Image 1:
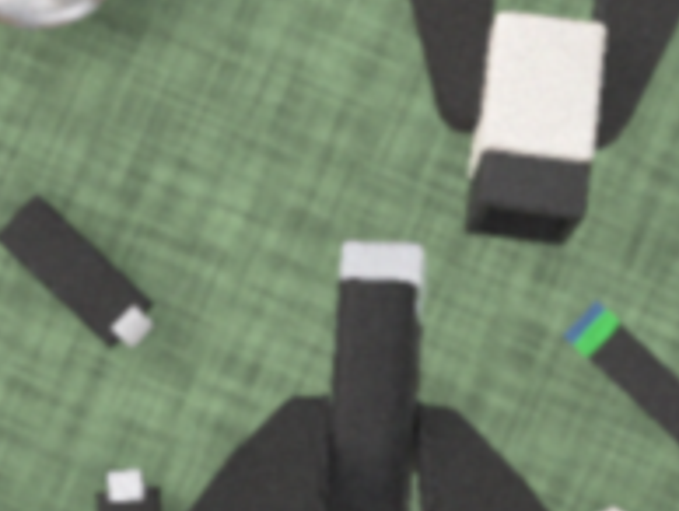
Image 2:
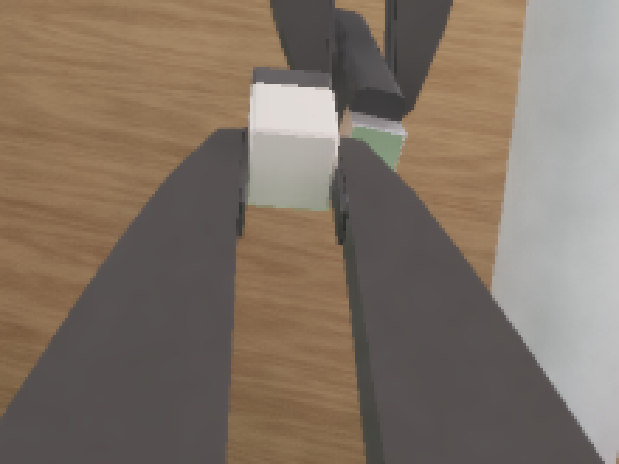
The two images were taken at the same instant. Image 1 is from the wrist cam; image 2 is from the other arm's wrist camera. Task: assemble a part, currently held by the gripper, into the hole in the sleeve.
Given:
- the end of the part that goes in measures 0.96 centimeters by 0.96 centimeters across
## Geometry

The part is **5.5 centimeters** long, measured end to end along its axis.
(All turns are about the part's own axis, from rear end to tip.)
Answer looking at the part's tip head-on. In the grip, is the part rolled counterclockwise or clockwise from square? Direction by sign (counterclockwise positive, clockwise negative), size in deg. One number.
-10
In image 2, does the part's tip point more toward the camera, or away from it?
toward
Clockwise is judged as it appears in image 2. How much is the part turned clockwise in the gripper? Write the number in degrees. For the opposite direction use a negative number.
+10
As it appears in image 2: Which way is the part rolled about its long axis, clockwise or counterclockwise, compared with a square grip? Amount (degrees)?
clockwise, 10°
